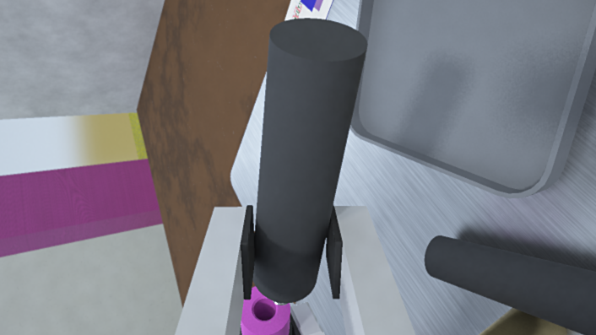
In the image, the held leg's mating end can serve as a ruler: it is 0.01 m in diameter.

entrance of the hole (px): x=264, y=308
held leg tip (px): x=281, y=295
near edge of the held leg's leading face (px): x=281, y=305
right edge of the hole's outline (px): x=276, y=308
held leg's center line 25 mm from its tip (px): x=285, y=265
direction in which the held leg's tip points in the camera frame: [-0.07, 0.77, 0.64]
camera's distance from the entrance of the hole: 19.9 cm
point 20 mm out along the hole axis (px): x=264, y=287
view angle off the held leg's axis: 29 degrees
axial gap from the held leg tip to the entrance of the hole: 6.2 mm
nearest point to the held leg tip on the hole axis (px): x=264, y=302
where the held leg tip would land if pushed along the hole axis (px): x=281, y=302
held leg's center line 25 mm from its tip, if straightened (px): x=281, y=267
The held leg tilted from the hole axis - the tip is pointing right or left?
left
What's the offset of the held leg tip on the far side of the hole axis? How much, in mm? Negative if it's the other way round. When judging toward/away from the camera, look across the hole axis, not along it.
2.9
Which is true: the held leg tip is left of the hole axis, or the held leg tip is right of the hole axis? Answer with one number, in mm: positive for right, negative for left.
7.7
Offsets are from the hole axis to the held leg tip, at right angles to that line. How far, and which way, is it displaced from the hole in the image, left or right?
7.7 mm right
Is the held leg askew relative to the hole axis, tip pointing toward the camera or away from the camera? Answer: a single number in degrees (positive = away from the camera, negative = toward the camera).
-2
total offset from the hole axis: 8.2 mm
